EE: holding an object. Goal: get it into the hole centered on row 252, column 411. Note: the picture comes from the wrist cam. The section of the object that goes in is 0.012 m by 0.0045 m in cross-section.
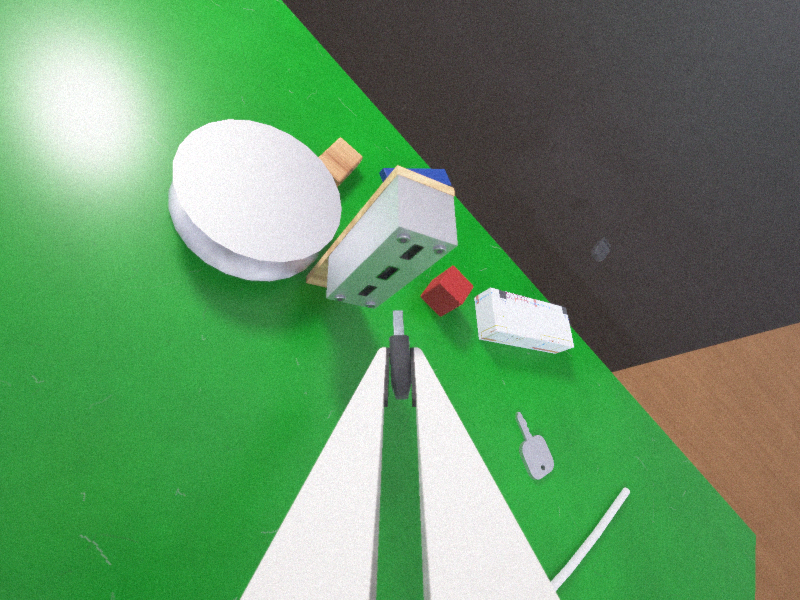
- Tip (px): (397, 315)
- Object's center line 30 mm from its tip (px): (401, 379)
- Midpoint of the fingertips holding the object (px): (400, 350)
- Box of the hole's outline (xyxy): [399, 244, 424, 260]
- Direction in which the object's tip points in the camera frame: [-0.05, -0.91, 0.40]
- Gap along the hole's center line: 19.5 mm
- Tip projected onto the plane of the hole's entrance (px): (397, 277)
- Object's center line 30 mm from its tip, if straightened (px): (398, 379)
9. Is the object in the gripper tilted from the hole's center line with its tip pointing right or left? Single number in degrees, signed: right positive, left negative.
-2
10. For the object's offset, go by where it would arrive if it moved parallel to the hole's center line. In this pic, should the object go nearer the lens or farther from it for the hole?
Nearer
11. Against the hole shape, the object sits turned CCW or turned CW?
CCW
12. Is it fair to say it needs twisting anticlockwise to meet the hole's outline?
No
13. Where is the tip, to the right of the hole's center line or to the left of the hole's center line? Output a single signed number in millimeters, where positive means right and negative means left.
-6.9
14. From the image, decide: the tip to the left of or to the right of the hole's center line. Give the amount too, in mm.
Left, 6.9 mm
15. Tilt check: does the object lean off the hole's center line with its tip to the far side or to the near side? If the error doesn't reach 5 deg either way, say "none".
none
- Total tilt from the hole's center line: 2 deg
